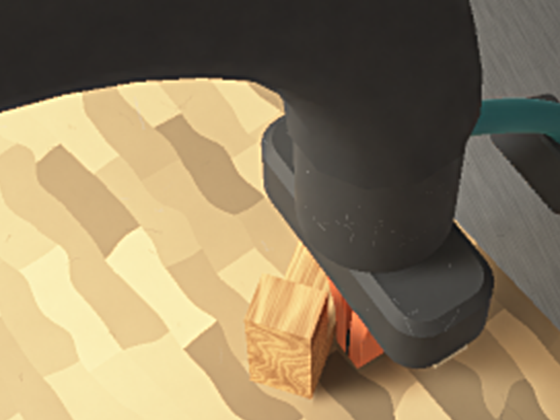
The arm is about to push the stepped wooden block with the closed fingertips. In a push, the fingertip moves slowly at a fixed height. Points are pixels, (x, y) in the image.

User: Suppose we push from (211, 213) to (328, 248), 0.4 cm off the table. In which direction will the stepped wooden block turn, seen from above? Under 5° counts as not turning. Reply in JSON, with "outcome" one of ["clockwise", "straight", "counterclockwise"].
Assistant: {"outcome": "clockwise"}
